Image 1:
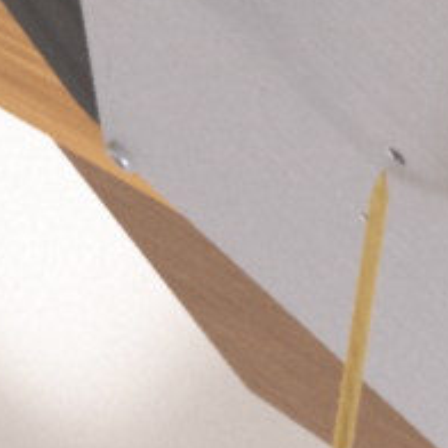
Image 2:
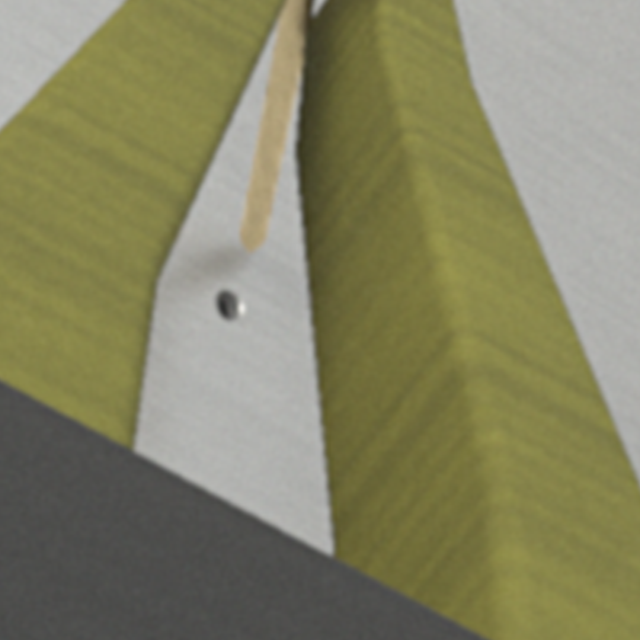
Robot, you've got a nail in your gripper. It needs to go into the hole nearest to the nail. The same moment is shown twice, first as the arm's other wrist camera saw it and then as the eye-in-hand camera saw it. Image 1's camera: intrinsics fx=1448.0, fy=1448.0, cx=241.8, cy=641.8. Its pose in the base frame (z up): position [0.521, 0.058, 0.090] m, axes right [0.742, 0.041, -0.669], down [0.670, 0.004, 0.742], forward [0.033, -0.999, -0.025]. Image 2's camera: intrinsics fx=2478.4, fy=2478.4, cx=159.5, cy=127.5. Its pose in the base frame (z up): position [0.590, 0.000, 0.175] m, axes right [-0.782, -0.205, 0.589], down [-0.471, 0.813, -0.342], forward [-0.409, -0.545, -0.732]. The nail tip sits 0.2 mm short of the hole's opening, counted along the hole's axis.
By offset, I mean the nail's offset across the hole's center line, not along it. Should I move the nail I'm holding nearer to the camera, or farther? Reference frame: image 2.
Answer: I should move it nearer.
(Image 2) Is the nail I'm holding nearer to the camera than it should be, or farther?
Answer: It's farther than it should be.
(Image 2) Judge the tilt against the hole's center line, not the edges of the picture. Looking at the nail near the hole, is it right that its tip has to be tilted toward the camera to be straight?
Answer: Yes
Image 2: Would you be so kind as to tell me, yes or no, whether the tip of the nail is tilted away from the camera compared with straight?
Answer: Yes
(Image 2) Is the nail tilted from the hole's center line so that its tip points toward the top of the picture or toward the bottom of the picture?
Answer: Down
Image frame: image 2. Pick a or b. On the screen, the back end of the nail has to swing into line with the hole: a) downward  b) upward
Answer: a
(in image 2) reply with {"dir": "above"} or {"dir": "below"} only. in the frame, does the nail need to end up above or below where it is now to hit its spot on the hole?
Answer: {"dir": "below"}
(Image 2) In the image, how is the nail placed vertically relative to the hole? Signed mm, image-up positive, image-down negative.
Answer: +2.9 mm
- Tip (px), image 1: (383,169)
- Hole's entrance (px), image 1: (396,156)
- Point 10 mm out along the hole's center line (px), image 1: (331,227)
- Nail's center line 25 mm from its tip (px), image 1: (350,393)
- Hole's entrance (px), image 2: (229,305)
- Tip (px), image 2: (249,251)
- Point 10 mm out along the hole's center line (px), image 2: (314,264)
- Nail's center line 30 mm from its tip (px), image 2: (285,71)
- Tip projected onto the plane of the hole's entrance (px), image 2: (247,252)
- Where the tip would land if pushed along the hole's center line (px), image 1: (385,167)
